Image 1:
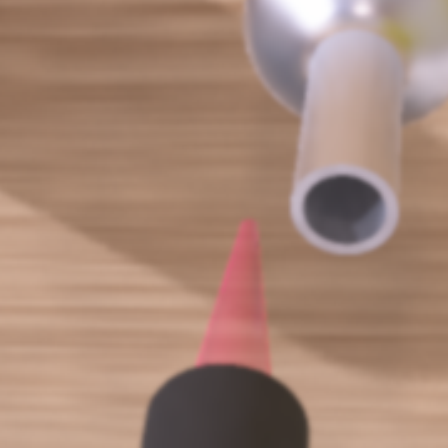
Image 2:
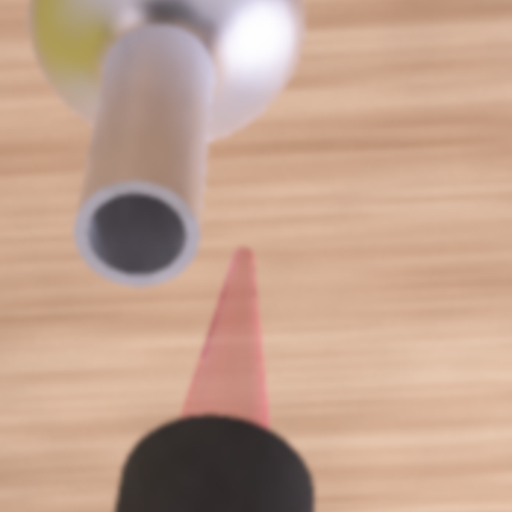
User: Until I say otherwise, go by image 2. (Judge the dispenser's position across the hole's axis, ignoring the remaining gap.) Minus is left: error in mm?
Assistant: 11.9 mm
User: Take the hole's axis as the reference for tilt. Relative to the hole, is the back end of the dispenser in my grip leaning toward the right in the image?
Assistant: No
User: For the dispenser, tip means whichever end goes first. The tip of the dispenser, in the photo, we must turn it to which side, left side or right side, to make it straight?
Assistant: left
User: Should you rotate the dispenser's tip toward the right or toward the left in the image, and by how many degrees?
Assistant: Toward the left, 2°
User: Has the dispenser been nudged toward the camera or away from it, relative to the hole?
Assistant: Toward it
